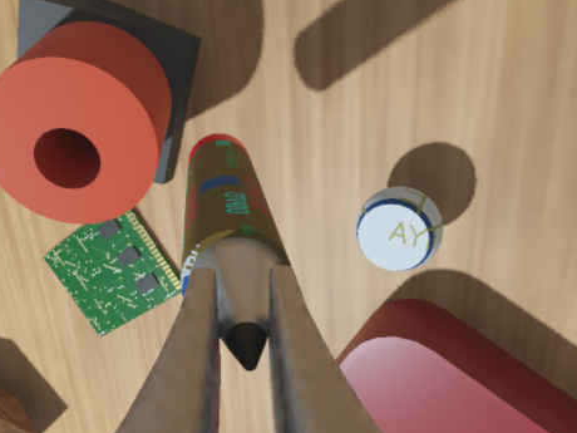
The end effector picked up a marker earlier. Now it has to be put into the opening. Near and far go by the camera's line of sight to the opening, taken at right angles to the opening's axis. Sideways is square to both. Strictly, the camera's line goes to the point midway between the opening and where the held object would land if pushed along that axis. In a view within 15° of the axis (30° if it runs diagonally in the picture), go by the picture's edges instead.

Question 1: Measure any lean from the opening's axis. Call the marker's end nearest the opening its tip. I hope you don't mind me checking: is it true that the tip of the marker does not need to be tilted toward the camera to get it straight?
No
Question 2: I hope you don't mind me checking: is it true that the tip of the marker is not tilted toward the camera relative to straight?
Yes
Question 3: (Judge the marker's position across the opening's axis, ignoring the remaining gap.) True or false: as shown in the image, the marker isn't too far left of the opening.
True
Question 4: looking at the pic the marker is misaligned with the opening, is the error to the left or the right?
to the right
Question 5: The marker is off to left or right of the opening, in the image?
Right
